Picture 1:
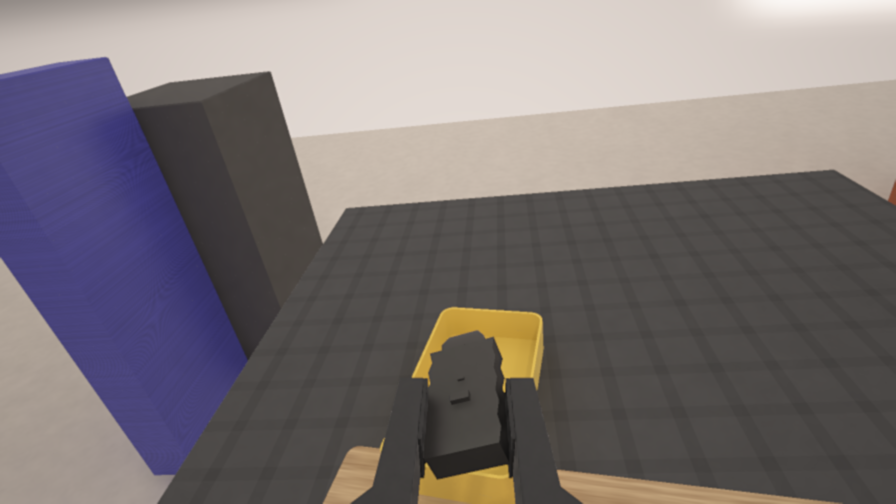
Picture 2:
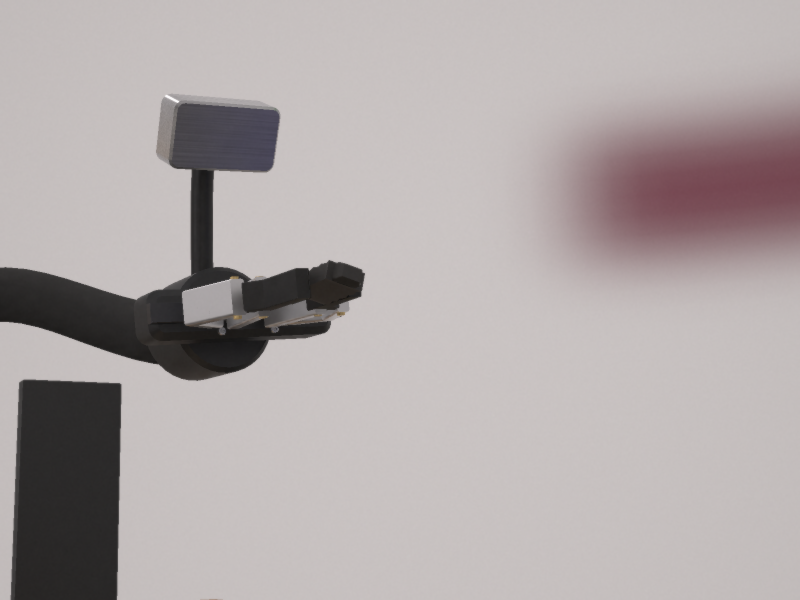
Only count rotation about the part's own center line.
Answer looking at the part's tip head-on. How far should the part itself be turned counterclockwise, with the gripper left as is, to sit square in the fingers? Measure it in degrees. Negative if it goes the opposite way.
19
